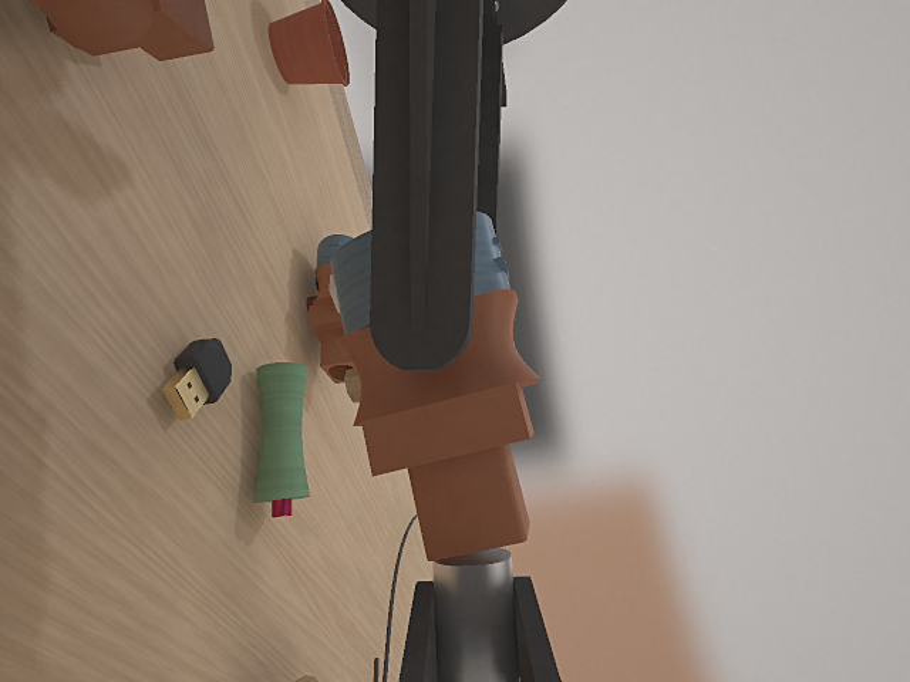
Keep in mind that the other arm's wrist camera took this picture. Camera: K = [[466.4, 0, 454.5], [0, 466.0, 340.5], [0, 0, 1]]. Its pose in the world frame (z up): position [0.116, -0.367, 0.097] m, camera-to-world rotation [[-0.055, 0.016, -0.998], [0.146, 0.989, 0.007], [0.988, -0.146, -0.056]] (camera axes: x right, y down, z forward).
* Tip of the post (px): [471, 555]
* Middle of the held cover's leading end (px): [481, 541]
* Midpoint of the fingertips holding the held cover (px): [441, 374]
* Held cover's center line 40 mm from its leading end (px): [443, 381]
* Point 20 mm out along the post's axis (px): [466, 470]
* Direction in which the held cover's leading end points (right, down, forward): [0.24, 0.95, -0.19]
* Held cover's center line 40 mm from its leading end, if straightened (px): [471, 376]
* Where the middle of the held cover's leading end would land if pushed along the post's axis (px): [482, 555]
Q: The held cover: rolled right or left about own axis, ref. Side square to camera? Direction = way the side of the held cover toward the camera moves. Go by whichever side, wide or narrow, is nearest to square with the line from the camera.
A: Left
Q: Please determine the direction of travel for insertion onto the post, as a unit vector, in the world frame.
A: [0.16, 0.98, -0.08]
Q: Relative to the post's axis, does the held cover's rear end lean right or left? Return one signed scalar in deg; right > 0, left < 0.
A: -11
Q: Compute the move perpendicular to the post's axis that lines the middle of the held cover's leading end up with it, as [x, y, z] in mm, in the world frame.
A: [0.2, -0.2, -2.6]
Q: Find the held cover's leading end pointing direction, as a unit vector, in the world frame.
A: [0.19, 0.98, 0.11]
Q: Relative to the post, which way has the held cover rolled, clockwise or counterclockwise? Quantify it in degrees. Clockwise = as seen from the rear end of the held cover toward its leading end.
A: Clockwise, 10°
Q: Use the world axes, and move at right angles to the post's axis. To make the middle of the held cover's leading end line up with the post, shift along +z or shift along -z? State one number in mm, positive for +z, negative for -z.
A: -3
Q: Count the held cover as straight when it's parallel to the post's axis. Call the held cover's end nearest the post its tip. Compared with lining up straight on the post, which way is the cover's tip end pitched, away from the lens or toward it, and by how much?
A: Toward the lens, 3°
